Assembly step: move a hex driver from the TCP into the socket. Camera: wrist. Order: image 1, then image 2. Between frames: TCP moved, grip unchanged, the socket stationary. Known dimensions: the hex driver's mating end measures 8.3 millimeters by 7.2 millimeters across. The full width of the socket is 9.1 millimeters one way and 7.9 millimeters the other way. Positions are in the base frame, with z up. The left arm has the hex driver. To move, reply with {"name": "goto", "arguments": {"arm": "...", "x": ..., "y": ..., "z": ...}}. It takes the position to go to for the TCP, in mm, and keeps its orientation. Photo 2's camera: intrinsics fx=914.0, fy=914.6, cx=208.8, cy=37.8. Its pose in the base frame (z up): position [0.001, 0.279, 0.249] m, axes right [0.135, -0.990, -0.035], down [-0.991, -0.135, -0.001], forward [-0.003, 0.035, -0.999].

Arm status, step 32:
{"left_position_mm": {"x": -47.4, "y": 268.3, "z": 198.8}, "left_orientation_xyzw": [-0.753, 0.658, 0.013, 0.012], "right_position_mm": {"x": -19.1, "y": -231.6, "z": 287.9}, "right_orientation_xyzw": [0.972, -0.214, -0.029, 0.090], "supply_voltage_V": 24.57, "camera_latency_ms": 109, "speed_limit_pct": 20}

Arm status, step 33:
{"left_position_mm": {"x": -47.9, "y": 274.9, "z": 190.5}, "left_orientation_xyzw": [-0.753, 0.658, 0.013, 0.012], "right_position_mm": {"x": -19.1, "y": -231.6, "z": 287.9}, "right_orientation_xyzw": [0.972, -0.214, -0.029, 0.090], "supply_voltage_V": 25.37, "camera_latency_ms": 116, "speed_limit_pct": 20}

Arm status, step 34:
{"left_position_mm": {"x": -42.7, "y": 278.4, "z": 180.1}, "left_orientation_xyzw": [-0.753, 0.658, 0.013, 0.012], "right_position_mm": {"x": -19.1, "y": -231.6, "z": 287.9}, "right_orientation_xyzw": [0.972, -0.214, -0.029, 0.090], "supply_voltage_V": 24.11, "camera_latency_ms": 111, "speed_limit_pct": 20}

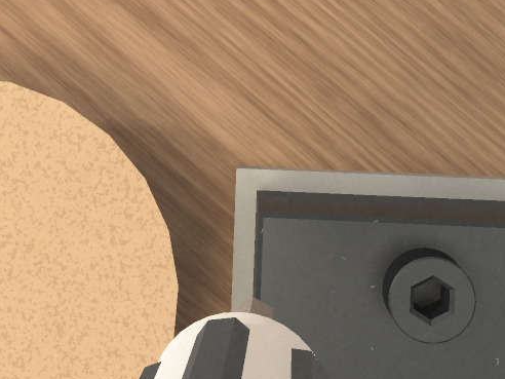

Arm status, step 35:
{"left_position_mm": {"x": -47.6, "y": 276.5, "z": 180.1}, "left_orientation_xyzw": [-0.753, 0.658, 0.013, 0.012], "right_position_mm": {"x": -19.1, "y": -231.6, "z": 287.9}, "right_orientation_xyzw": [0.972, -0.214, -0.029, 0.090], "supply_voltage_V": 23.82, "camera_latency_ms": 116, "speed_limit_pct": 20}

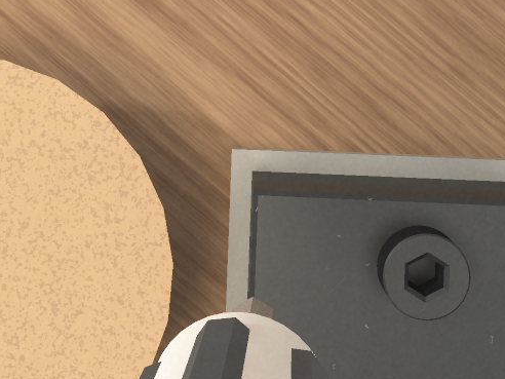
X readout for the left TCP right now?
-47.6 mm
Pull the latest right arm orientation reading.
[0.972, -0.214, -0.029, 0.090]
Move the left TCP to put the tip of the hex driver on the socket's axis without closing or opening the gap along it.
{"name": "goto", "arguments": {"arm": "left", "x": -45.1, "y": 237.6, "z": 180.1}}
